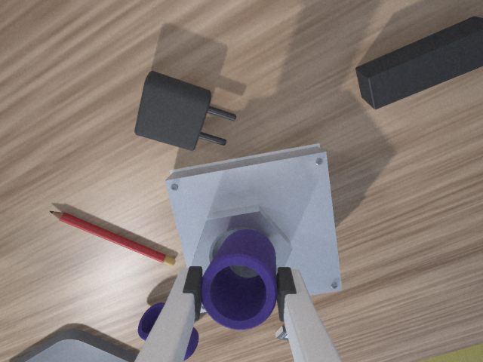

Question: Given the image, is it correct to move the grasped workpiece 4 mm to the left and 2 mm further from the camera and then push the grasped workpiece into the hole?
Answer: No. Swing the grasped workpiece's tail end 5° to the right and 11° further from the camera, pivoting on its leading end. Then make that move, and push it straight in.
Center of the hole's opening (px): (241,257)
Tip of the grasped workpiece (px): (247,257)
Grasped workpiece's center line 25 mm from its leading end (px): (243,270)
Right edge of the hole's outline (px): (270,256)
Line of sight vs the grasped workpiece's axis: 18°
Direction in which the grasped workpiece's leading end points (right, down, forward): [0.10, -0.06, 0.99]
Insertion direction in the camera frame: [0.00, -0.25, 0.97]
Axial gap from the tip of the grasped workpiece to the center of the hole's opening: 5 mm
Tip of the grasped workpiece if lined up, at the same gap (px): (241,260)
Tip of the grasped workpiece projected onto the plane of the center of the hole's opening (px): (247,253)
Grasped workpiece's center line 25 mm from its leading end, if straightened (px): (248,278)
